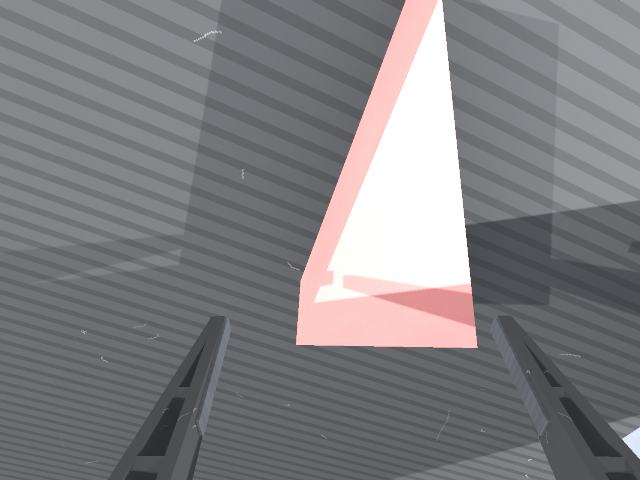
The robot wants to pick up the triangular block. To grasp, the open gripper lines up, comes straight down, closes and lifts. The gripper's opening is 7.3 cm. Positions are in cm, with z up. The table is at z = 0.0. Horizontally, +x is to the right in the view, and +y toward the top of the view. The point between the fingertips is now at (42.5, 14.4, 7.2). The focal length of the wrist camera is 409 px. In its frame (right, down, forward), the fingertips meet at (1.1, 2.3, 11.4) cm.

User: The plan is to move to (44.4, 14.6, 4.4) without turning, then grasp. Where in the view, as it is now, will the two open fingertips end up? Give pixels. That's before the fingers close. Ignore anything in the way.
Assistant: (300, 259) and (520, 258)

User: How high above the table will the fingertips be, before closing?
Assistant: 4.4 cm

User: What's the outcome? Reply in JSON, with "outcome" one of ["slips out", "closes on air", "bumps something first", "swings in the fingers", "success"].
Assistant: {"outcome": "closes on air"}

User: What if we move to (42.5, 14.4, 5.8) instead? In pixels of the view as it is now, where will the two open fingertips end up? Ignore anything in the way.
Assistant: (238, 290) and (475, 289)

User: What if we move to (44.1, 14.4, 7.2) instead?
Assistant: (283, 323) and (545, 323)

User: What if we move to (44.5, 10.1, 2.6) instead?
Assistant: (308, 319) and (479, 319)

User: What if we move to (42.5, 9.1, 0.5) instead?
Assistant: (268, 303) and (419, 302)

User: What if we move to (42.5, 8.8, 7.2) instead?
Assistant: (248, 436) and (455, 436)

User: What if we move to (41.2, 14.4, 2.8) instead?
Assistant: (217, 238) and (415, 237)
